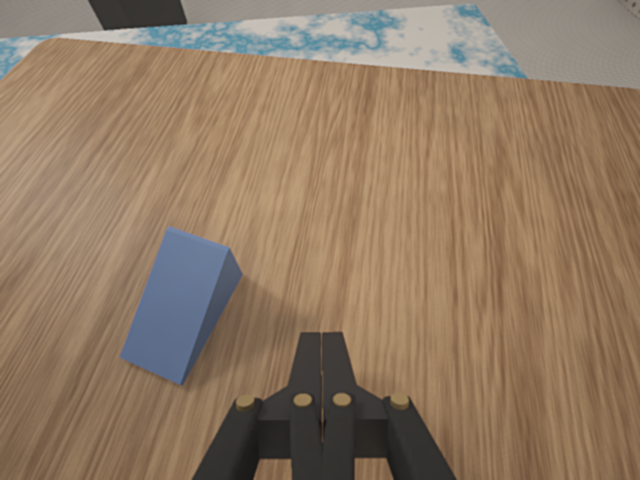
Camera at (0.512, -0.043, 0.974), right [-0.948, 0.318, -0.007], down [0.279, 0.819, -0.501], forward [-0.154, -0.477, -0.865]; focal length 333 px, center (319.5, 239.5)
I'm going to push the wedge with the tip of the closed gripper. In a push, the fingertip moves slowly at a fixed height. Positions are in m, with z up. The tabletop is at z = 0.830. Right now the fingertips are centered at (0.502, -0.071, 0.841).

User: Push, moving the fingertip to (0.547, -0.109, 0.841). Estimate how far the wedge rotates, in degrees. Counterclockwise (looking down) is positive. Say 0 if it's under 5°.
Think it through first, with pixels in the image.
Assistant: The push goes from (321, 345) to (194, 294).
In the image, it goes mostly left.
The center of mass is at (188, 292).
The push's line passes through the center of mass.
Pushing left, through the center of mass, slides it with almost no turn.
Answer: 0
